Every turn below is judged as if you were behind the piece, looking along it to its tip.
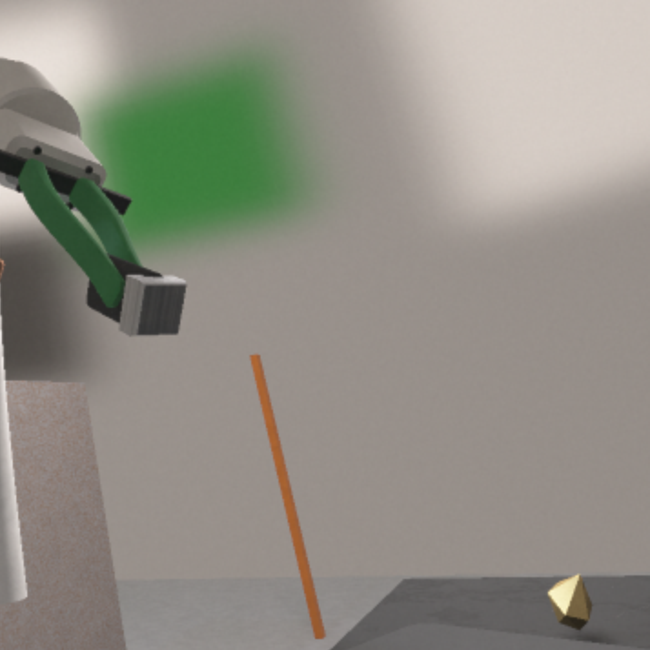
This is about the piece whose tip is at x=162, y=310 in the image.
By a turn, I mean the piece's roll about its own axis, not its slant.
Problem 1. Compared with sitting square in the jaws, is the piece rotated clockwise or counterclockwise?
clockwise
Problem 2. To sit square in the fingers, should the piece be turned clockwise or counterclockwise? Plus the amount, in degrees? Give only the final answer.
13 degrees counterclockwise
